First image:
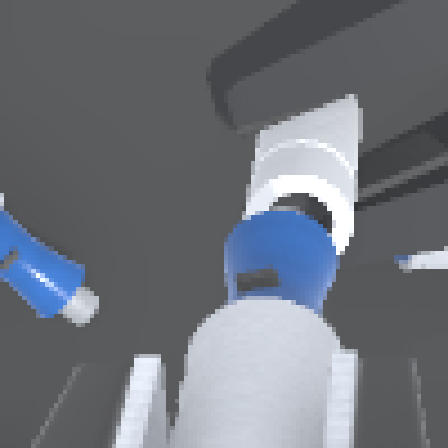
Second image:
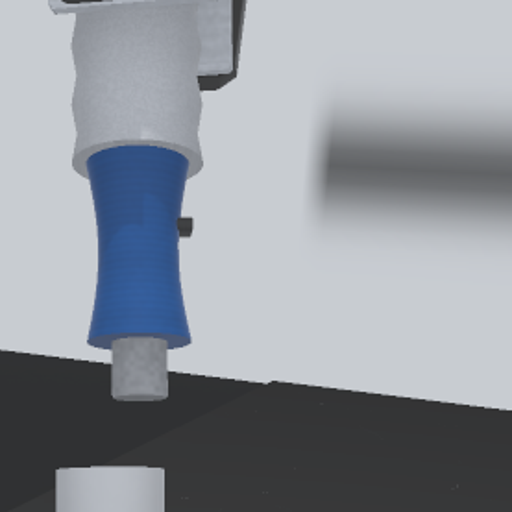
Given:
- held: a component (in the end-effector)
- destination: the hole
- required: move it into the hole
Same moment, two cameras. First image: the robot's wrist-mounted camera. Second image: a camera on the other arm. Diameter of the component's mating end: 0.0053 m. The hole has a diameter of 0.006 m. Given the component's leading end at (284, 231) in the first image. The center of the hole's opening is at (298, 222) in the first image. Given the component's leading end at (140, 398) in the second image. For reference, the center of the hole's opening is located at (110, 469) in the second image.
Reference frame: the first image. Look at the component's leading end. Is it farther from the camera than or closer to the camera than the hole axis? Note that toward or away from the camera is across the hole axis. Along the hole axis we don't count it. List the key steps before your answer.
The first image: leading end at (284, 231), hole at (298, 222)
The second image: leading end at (140, 398), hole at (110, 469)
Let g be the gap along the axis, d the offset away from the first image's camera, and s the offset to the right in the first image
s ≈ -1.2 mm
In the first image it looks 0.9 mm out along the axis: 0.47 g + 0.88 d + 0.01 s = 0.9
In the second image it looks 6.7 mm out along the axis: 1.0 g - 0.02 d + 0.05 s = 6.7
Solving: g = 6.7 mm, d = -2.5 mm
So: closer
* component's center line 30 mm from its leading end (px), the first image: (258, 419)
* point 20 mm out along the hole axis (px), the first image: (284, 335)
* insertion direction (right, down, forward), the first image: [-0.03, -0.41, 0.91]
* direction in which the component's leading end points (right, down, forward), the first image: [-0.03, -0.41, 0.91]
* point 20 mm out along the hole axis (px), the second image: (108, 258)
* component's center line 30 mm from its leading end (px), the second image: (136, 88)
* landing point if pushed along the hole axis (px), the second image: (140, 469)
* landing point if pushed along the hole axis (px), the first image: (288, 196)
